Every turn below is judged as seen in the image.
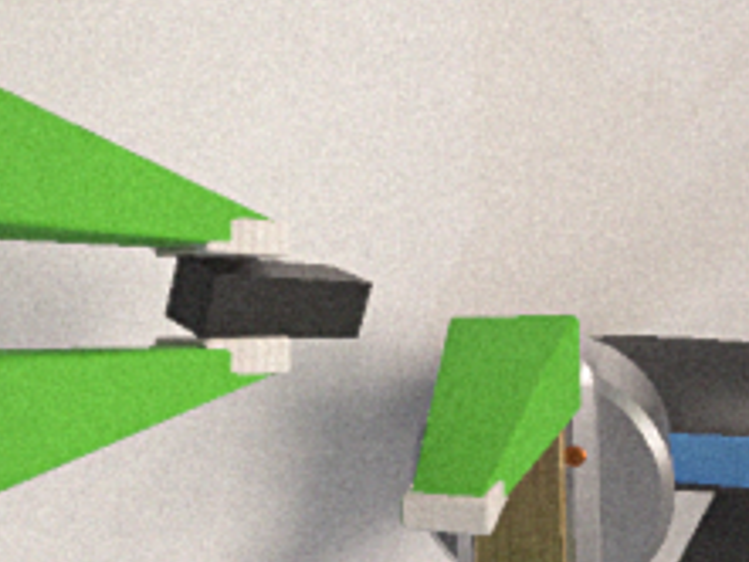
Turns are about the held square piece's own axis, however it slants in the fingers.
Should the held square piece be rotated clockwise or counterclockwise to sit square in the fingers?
counterclockwise
